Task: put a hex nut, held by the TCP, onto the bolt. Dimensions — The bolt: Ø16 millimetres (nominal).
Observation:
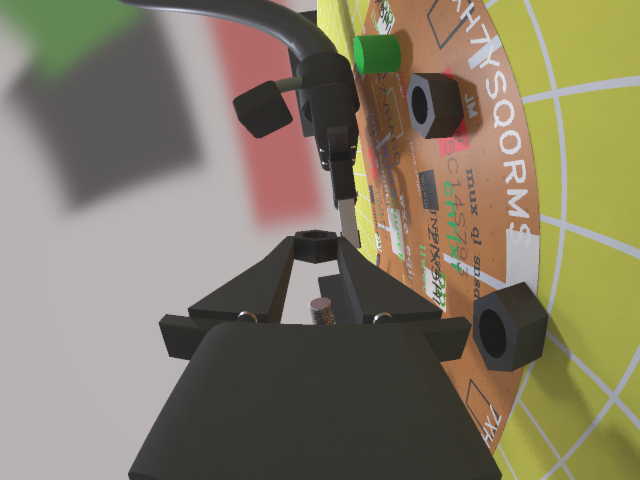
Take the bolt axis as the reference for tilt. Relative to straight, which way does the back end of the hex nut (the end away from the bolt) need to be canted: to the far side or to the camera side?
Camera side

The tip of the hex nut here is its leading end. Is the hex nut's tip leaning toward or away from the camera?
It's leaning toward the camera.

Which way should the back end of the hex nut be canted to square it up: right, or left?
It should be canted left.

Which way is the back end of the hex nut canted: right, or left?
It's canted right.

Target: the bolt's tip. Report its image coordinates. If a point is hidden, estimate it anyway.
(320, 302)

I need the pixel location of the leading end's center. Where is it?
(315, 256)

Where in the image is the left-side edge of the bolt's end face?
(309, 304)

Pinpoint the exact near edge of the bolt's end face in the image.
(321, 308)

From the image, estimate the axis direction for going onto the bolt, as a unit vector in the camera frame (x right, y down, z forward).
[0.17, 0.93, 0.31]

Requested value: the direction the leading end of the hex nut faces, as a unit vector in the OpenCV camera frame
[-0.01, 0.97, 0.26]

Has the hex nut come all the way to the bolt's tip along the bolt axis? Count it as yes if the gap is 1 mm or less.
no

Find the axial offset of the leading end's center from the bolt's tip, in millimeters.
35.1 mm

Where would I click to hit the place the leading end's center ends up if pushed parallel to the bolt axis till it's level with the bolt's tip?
(324, 303)

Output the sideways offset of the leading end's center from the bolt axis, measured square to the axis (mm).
3.3 mm
